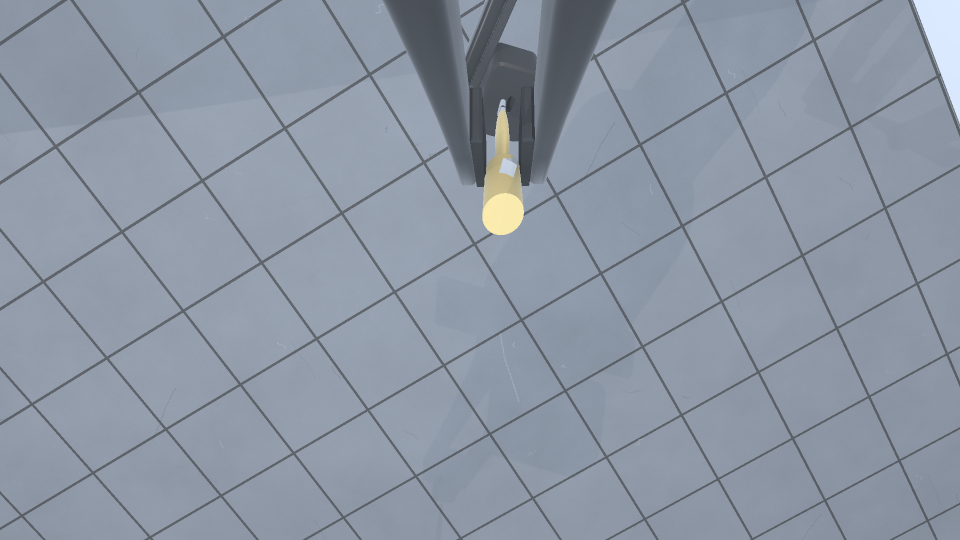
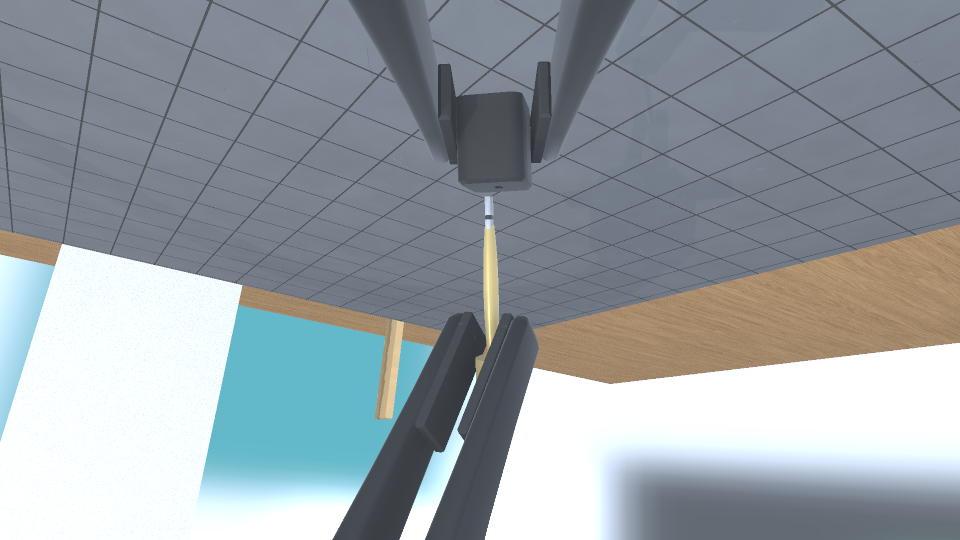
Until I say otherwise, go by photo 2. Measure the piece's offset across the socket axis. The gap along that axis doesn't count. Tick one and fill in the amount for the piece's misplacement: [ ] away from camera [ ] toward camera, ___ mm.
Away from camera, 0.6 mm
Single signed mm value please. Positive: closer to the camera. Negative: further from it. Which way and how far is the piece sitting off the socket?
-0.6
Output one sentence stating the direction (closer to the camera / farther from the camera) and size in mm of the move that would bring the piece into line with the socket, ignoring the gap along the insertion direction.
Move it 0.6 mm closer to the camera.
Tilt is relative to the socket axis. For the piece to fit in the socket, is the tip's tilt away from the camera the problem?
No
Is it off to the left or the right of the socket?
left
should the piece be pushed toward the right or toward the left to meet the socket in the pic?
toward the right
